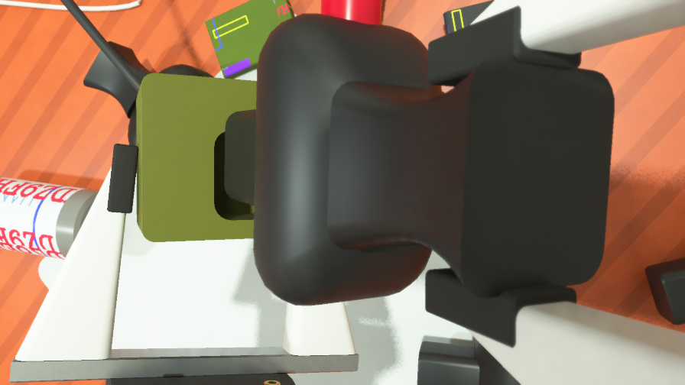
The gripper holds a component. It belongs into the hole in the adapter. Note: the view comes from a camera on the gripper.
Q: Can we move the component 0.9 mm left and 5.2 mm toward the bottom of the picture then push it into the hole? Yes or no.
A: No. Swing the component's rear end 7° left and 3° toward the top of the picture, pivoting on its leading end. Then make that move, and slide it straight in.
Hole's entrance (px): (258, 175)
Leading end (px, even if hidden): (265, 156)
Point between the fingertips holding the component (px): (454, 177)
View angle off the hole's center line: 14°
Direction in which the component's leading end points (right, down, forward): [-0.50, -0.09, 0.86]

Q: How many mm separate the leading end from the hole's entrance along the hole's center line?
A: Hard to tell when looking along the axis: roughly 0 to 13 mm. A side view would settle it.
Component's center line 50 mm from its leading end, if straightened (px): (333, 148)
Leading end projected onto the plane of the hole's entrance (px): (261, 157)
